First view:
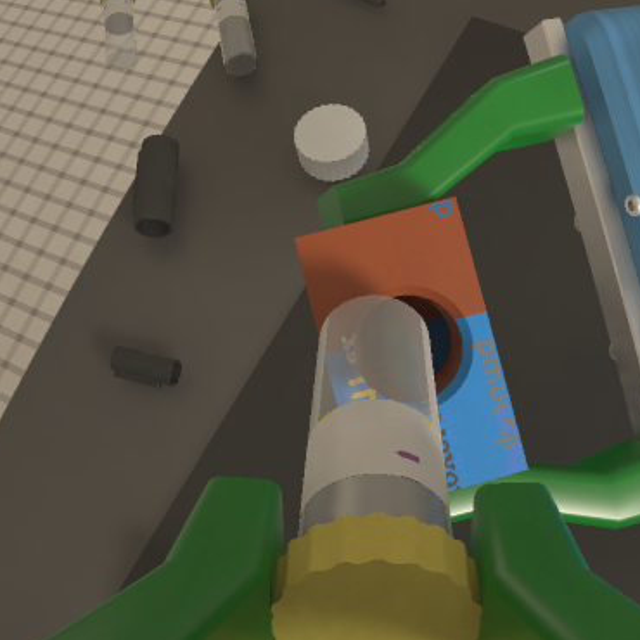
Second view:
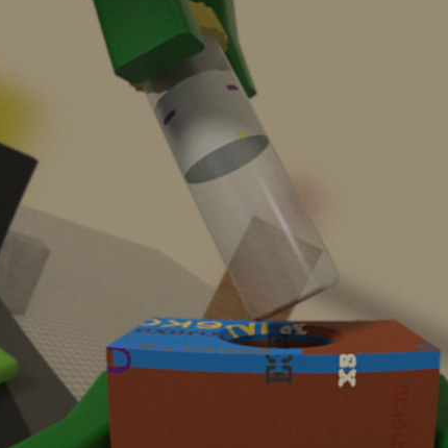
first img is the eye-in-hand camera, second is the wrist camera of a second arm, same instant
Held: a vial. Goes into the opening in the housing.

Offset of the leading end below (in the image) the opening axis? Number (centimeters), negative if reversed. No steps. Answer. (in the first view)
-0.20
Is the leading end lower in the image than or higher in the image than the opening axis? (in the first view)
higher
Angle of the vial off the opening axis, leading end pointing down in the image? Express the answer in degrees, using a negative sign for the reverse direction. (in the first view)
-28.2
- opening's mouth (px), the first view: (409, 349)
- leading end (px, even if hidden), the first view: (374, 340)
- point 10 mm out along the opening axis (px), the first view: (411, 353)
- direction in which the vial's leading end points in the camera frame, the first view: [-0.03, -0.31, 0.95]
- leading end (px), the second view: (298, 301)
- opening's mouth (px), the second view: (281, 334)
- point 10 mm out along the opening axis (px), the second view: (281, 281)
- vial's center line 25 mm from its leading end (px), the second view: (242, 190)
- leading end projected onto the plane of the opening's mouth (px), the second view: (298, 329)
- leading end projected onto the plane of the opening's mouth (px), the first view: (374, 339)
